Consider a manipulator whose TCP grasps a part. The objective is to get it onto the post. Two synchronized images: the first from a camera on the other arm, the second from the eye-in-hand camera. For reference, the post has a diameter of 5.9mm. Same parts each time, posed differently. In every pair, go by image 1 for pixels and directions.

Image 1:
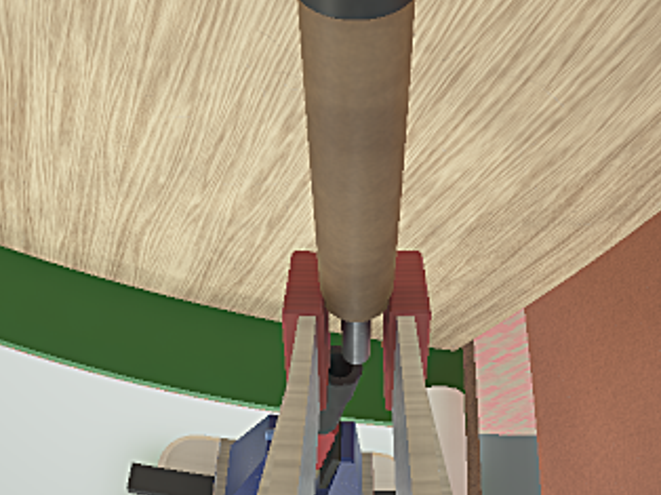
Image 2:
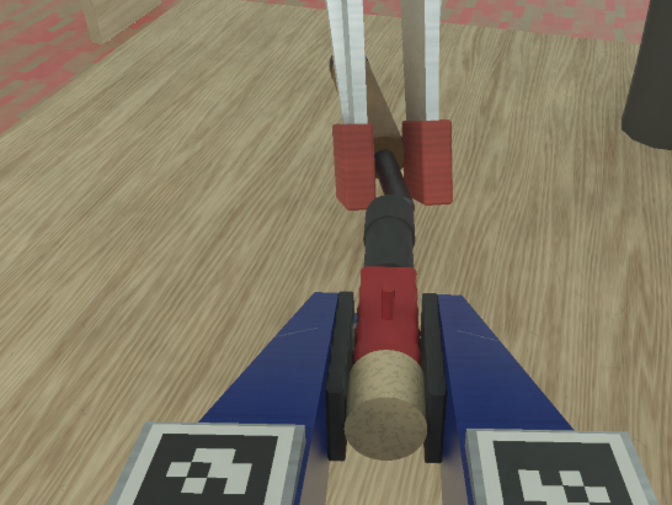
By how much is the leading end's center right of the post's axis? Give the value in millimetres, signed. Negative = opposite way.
-3.8

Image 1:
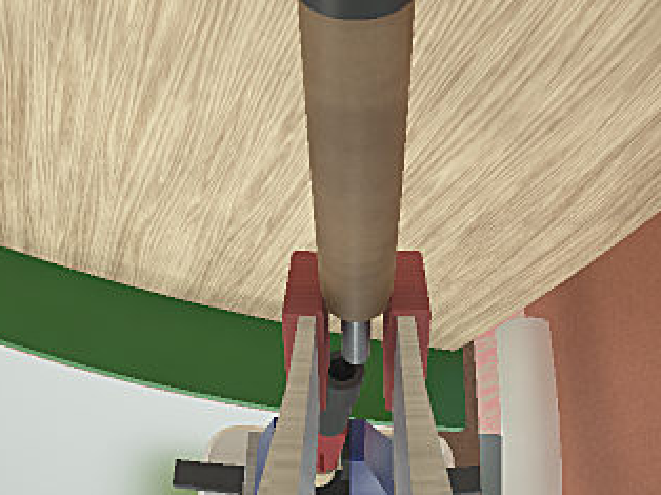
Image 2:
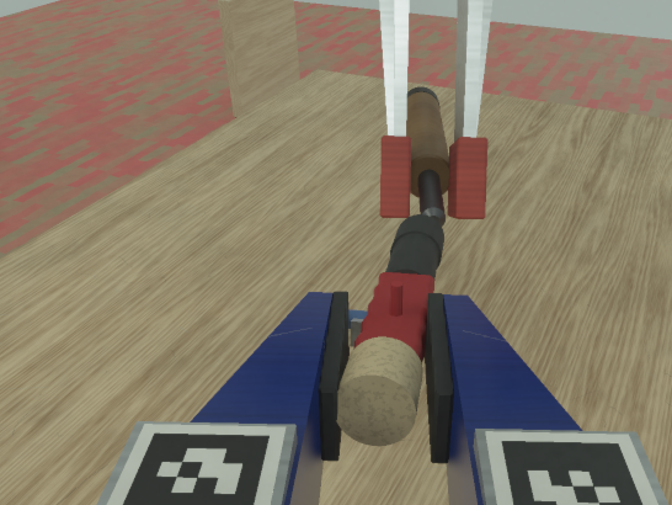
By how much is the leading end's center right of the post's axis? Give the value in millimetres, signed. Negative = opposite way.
-3.3

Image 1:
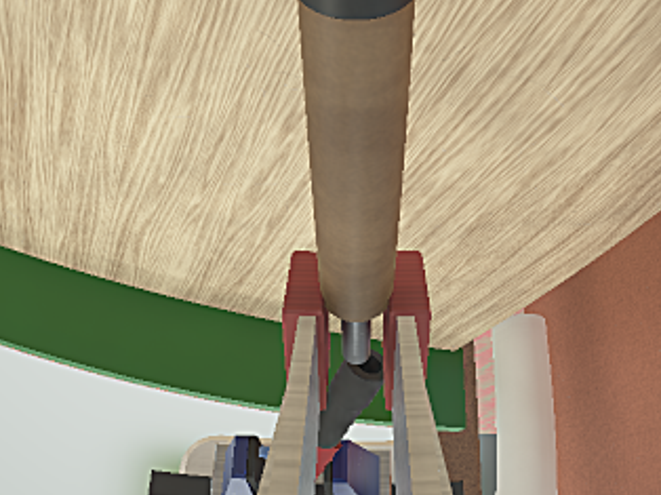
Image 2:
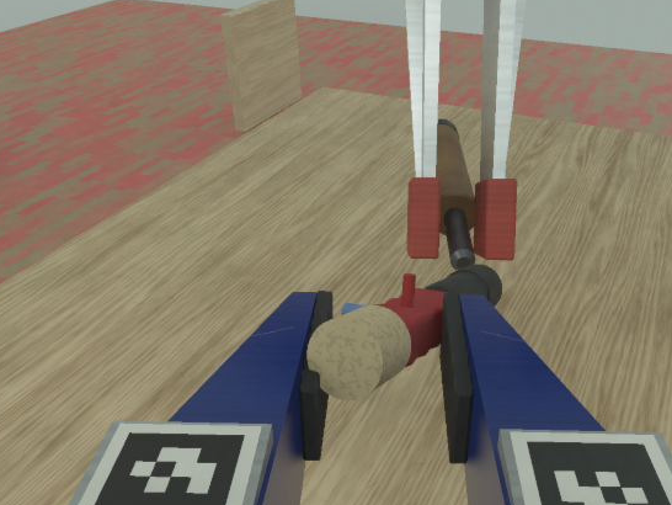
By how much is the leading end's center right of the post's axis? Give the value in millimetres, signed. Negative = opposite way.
2.8
